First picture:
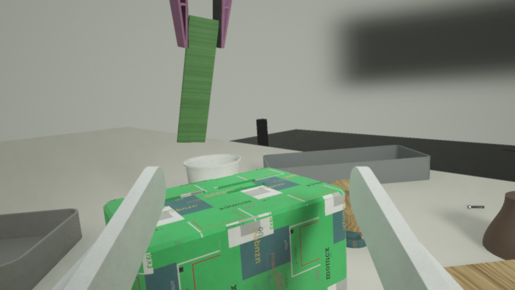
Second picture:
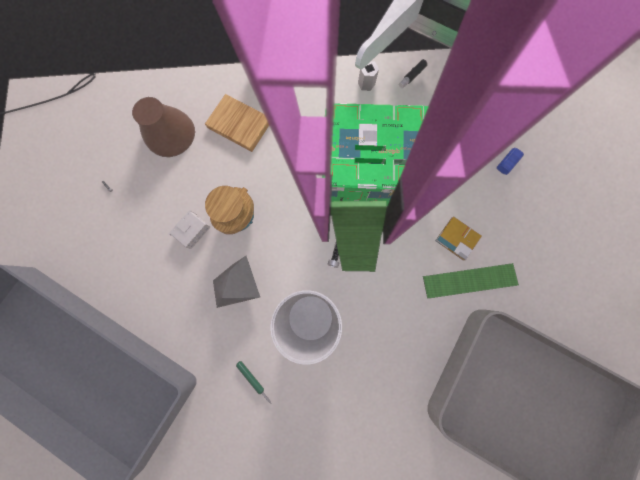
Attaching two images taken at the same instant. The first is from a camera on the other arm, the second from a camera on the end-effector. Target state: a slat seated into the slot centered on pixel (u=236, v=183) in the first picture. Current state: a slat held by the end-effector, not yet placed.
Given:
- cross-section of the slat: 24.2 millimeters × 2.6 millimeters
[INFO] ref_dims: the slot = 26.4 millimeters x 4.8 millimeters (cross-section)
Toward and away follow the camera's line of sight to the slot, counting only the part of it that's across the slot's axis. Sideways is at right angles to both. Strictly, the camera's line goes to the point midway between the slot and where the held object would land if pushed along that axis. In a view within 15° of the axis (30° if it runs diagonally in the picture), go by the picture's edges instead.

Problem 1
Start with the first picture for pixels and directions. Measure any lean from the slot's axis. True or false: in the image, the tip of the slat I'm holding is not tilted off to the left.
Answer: False
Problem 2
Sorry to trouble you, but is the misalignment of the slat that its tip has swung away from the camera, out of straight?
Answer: Yes
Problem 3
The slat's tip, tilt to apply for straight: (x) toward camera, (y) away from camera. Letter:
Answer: x
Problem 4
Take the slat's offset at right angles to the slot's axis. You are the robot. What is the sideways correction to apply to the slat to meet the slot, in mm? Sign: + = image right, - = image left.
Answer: +28.4 mm
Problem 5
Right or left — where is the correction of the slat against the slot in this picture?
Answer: Right
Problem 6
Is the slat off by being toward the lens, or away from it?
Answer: Away from the lens, 89.4 mm.
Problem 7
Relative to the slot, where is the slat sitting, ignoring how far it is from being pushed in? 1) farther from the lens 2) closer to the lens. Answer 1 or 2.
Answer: 1
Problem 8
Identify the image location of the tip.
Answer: (191, 142)
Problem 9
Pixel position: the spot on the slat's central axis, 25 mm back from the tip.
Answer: (194, 113)
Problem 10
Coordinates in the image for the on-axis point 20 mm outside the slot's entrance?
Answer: (233, 151)
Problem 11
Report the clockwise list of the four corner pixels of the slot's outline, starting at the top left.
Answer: (214, 187), (252, 178), (256, 180), (217, 189)
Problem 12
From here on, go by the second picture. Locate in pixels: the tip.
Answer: (358, 269)
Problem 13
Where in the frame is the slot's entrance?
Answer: (370, 160)
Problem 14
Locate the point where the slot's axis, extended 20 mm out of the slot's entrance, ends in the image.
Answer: (374, 149)
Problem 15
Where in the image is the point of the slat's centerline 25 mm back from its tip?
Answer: (358, 259)
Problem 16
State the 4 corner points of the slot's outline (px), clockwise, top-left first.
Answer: (354, 157), (385, 158), (385, 164), (354, 163)
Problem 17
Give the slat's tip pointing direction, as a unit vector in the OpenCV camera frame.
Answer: [0.13, 0.38, 0.92]
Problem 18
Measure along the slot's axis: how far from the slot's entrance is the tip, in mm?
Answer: 14.9 mm
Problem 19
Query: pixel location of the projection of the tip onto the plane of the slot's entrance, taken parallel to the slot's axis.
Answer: (356, 271)
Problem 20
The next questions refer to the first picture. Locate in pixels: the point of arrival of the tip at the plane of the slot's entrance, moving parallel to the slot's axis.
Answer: (192, 159)
